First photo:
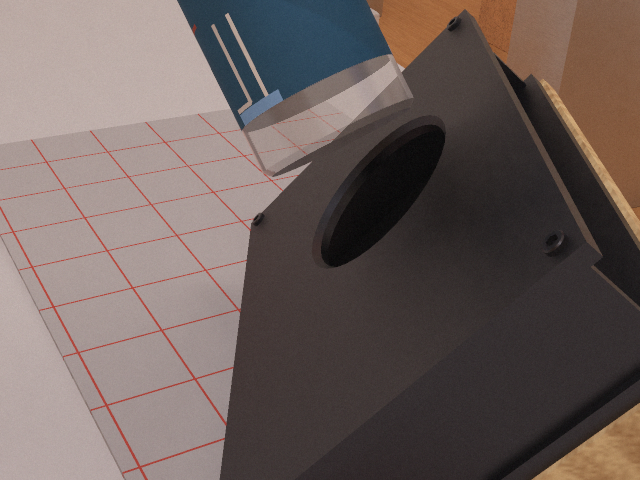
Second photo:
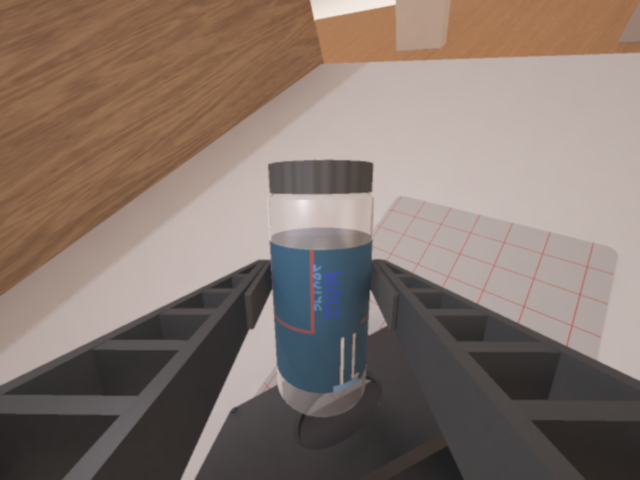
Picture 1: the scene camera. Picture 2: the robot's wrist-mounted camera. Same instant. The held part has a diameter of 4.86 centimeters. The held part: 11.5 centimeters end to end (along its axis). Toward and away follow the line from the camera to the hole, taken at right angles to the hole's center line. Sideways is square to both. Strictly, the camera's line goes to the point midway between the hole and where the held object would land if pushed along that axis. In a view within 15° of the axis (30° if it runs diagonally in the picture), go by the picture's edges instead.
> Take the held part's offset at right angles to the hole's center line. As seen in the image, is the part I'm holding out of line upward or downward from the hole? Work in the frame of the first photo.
upward
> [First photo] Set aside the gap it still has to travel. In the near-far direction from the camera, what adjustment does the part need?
Move it farther from the camera.
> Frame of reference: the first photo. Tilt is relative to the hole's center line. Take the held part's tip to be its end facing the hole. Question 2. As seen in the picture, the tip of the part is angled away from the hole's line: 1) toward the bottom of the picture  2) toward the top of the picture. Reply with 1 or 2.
1
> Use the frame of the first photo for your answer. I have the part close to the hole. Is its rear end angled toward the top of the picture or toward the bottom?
Top
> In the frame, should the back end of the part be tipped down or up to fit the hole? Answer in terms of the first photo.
down
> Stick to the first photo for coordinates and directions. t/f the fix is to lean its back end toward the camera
true
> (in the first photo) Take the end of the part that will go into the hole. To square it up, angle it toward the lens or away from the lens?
Away from the lens
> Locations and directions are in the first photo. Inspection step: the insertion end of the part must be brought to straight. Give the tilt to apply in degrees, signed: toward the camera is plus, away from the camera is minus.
-21°
